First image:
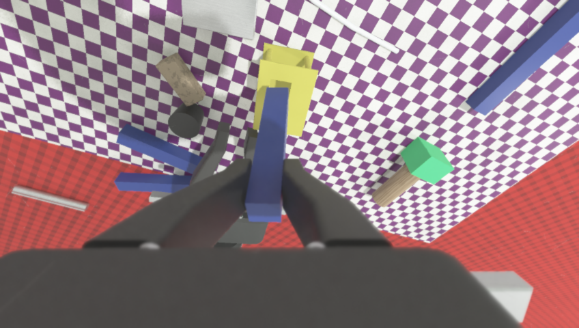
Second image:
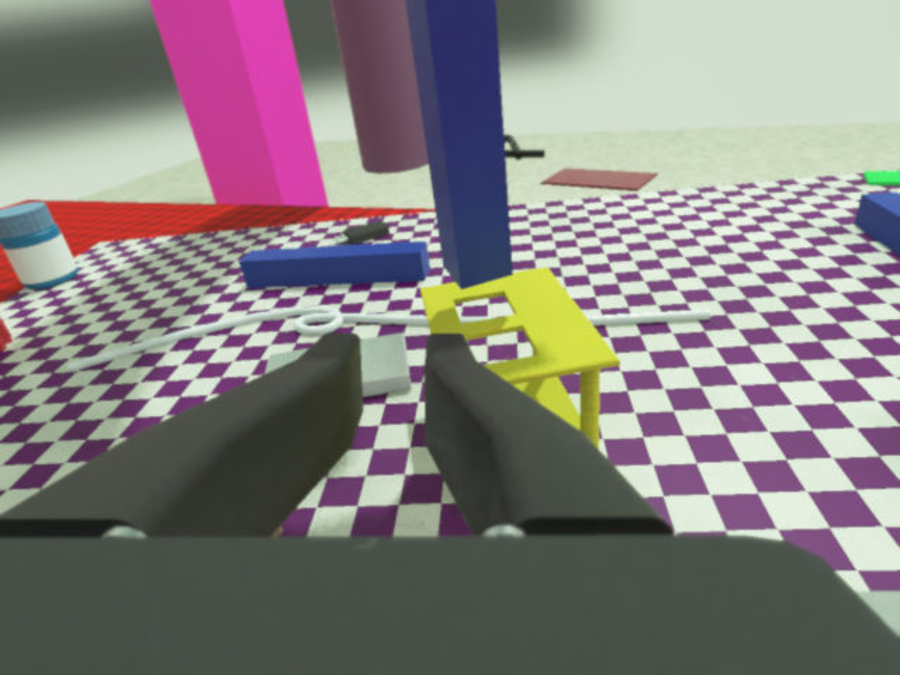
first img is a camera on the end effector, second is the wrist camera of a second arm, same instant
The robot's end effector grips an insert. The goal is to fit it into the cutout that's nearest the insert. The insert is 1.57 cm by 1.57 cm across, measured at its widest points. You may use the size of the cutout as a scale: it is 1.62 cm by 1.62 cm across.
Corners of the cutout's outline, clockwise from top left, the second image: (453, 299), (503, 290), (516, 313), (461, 323)
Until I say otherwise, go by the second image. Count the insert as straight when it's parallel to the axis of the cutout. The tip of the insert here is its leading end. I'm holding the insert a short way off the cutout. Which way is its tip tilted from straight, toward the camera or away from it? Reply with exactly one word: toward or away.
away
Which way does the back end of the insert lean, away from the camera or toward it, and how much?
Toward the camera, 5 degrees.
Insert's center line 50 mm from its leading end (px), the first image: (272, 142)
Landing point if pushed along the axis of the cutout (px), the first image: (278, 90)
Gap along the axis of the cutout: 12 mm
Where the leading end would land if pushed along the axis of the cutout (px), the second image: (480, 305)
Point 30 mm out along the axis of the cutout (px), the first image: (278, 110)
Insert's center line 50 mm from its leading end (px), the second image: (458, 88)
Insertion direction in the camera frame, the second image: [0.11, 0.86, 0.50]
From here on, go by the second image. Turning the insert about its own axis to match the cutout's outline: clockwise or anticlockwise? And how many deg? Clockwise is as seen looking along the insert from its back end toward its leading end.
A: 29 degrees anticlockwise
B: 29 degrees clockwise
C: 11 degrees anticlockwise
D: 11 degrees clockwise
D
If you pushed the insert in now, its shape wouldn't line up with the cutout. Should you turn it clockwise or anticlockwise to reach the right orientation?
Turn it clockwise.
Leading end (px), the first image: (277, 97)
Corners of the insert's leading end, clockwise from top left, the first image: (266, 87), (288, 87), (288, 106), (268, 105)
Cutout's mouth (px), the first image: (279, 90)
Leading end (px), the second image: (477, 270)
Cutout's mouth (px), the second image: (483, 306)
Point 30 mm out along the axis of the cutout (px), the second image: (474, 208)
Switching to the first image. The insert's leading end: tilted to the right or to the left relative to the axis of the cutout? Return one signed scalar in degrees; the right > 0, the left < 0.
1
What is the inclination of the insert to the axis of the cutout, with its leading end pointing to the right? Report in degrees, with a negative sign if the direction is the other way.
1
